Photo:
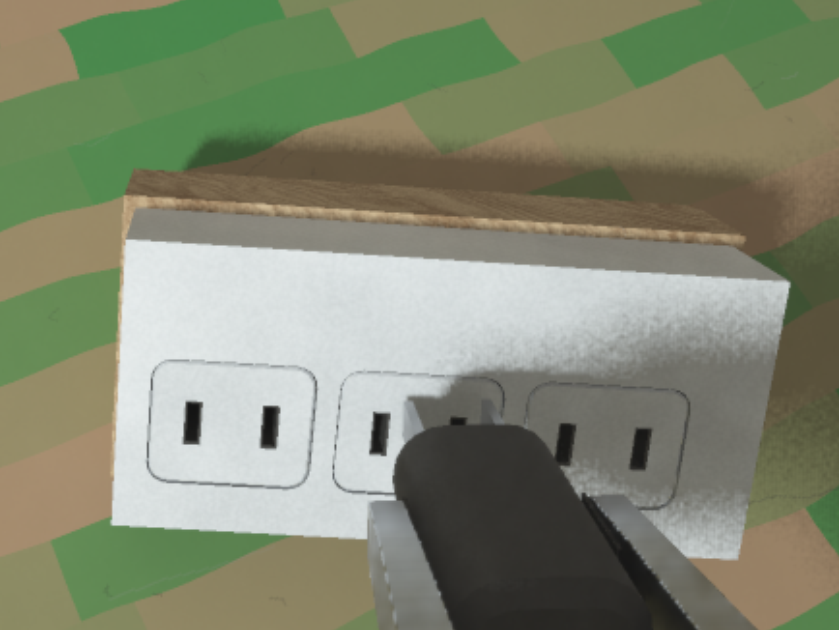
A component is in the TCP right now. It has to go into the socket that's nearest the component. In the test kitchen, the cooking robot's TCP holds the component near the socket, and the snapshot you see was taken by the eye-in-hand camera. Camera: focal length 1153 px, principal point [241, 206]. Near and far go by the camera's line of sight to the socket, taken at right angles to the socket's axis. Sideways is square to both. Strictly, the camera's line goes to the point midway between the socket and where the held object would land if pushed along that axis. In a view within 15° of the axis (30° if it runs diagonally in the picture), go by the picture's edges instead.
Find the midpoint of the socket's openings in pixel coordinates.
[418, 436]
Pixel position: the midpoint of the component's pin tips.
[445, 416]
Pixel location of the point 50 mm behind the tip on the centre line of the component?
[523, 587]
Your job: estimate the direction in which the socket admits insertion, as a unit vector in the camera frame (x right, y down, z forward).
[-0.02, -0.23, 0.97]
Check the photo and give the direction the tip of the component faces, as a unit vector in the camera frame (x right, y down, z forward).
[-0.02, -0.23, 0.97]
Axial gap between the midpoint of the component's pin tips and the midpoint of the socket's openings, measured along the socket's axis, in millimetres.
2 mm
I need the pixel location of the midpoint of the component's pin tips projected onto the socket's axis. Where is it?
[420, 441]
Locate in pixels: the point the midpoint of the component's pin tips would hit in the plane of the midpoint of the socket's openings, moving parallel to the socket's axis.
[443, 412]
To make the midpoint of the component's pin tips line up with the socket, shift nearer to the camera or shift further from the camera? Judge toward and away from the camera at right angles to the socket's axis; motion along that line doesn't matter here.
further
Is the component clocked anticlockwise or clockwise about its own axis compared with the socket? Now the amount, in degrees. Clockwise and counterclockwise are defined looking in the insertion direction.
anticlockwise, 5 deg
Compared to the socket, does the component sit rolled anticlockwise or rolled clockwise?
anticlockwise
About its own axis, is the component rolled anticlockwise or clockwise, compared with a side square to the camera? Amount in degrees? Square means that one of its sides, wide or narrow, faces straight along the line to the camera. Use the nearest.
clockwise, 24 deg
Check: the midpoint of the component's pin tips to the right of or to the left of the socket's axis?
right
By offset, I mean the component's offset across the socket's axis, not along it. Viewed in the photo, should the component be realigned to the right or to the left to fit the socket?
Left
